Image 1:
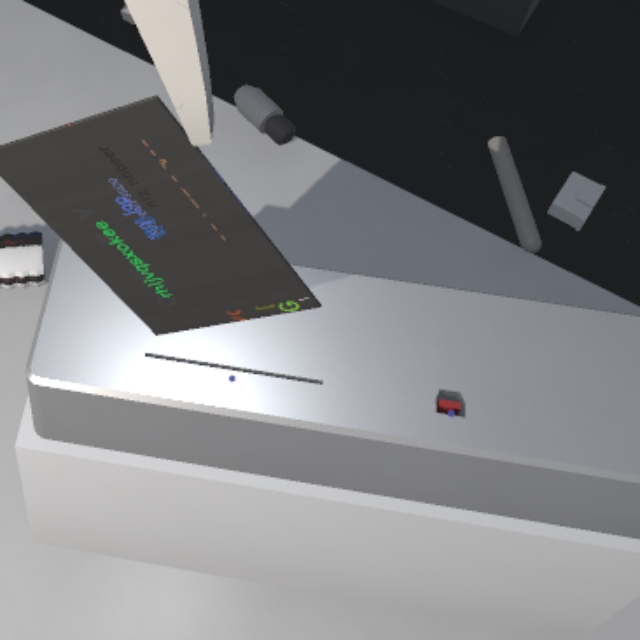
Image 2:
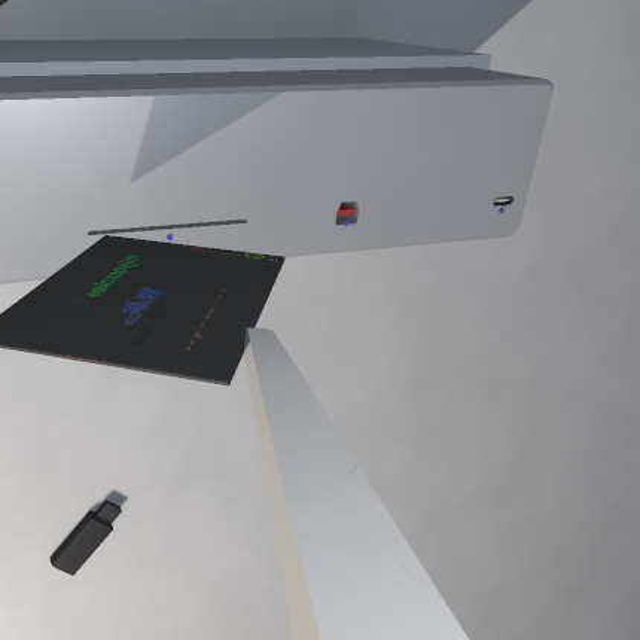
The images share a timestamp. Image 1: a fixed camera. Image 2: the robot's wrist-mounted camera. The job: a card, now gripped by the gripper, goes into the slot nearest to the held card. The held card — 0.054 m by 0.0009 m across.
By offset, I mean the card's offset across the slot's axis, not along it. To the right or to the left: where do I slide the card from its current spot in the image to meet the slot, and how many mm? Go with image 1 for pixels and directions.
To the right, 2.0 mm
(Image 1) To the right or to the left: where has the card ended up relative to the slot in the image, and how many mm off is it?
To the left, 2.0 mm
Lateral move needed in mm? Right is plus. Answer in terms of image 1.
2.0 mm
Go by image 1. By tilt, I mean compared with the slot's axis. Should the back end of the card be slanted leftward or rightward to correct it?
It should be slanted rightward.
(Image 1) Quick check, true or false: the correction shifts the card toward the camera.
True
